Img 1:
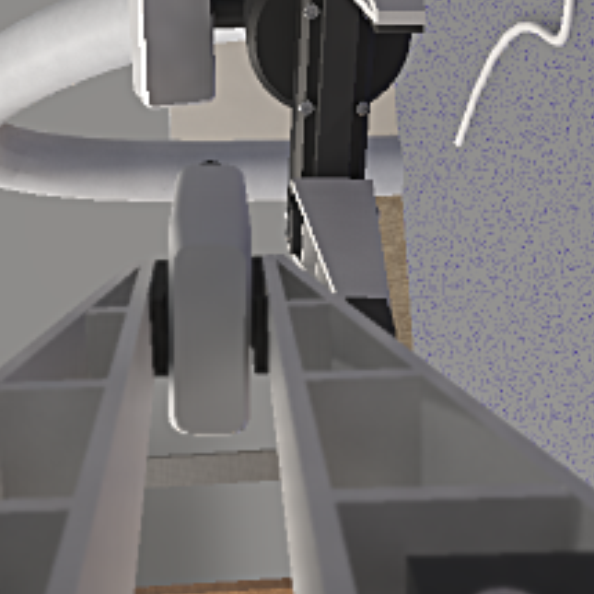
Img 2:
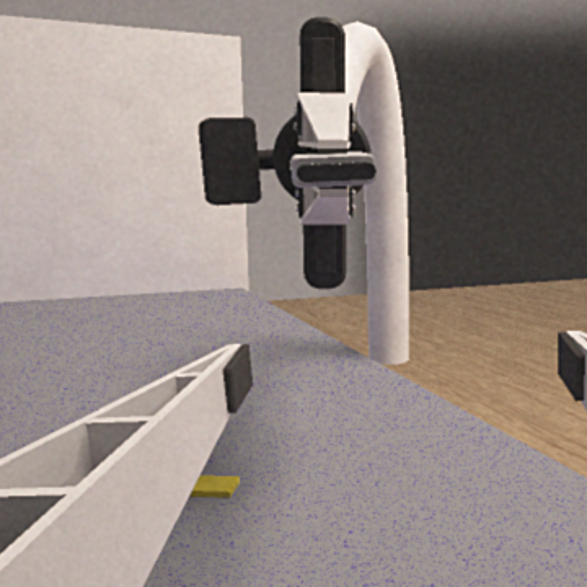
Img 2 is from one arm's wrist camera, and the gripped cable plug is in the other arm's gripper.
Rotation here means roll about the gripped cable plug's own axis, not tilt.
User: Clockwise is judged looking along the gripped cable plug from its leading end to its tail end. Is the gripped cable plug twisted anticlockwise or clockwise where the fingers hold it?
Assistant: Anticlockwise
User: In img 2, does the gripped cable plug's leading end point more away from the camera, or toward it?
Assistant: Toward
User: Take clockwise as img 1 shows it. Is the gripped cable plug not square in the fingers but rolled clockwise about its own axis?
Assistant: Yes
